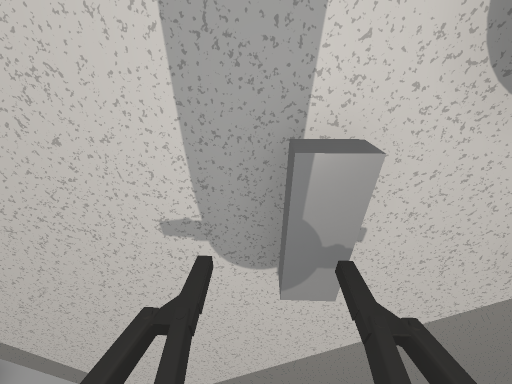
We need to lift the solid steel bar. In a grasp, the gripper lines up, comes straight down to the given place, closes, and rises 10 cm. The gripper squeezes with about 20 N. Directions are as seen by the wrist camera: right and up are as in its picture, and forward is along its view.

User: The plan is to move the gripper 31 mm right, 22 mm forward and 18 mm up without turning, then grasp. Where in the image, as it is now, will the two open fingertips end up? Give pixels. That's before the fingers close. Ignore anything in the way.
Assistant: [262, 226] and [367, 229]

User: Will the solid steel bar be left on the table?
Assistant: No.

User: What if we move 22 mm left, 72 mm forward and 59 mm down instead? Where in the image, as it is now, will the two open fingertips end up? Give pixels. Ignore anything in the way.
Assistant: [206, 296] and [284, 299]
